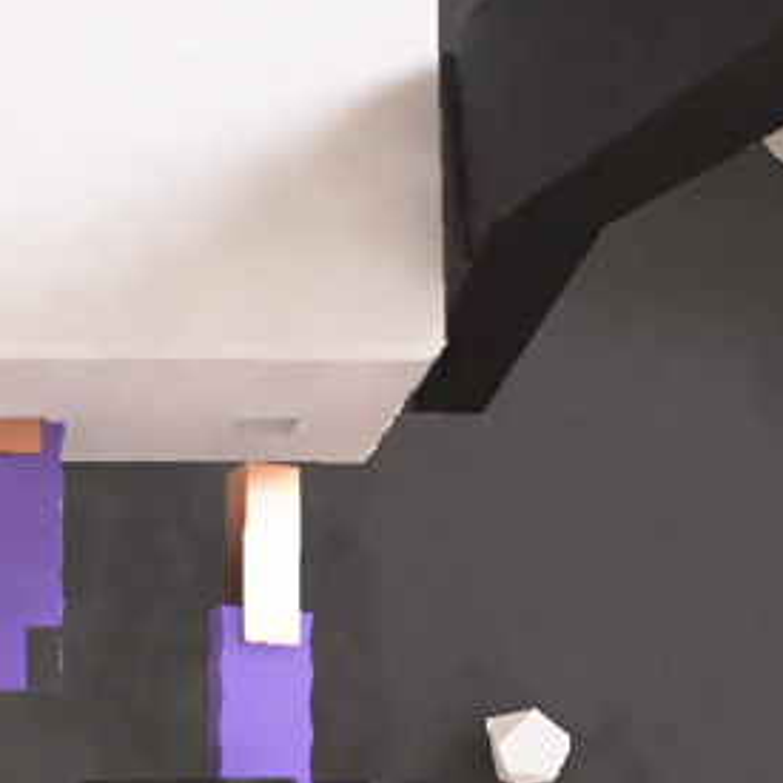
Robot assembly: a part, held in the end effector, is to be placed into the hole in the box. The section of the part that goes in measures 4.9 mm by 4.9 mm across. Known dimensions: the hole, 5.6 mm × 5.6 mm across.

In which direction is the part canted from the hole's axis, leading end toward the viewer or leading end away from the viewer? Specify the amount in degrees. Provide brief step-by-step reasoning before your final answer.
If it were straight, the part would be seen about 77° from end-on
It's seen about 74° from end-on
Its back end leans 77 - 74 = 3° toward the viewer, so its leading end points away from the viewer
So: Away, 3°

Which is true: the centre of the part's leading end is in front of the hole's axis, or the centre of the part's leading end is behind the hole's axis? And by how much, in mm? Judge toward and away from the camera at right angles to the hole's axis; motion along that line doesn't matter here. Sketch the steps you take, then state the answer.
Leading end at (262, 470), hole at (263, 426)
Gap along the axis ≈ 4.1 mm
Pushed straight in, it lands at (261, 426)
Its miss has a component of 0.5 px toward the viewer
Scale that way ≈ 2.91 px/mm
Offset = 0.5 / 2.91 = 0.2 mm
So: In front, 0.2 mm

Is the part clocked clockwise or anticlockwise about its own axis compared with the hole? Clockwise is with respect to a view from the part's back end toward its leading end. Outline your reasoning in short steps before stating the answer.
Across its leading end, its midline runs from (236, 467) to (287, 474)
Matched to the hole, that would run from (234, 470) to (289, 471)
So it's rolled about 18° clockwise
So: Clockwise

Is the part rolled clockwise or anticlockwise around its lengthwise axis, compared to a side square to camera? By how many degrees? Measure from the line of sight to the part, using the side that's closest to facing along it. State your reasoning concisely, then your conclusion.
Across its leading end, its midline runs from (236, 467) to (287, 474)
Square to the camera, that would run from (234, 470) to (289, 470)
So it's rolled about 24° clockwise
So: Clockwise, 24°

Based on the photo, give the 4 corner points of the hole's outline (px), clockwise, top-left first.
(234, 418), (297, 418), (290, 434), (230, 434)

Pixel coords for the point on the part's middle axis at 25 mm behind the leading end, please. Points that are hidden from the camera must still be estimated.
(259, 748)

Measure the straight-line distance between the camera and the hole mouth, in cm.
13.6 cm

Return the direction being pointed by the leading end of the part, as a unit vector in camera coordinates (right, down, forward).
[0.02, -0.98, 0.17]

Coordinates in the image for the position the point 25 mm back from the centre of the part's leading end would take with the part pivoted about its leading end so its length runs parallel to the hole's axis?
(264, 749)
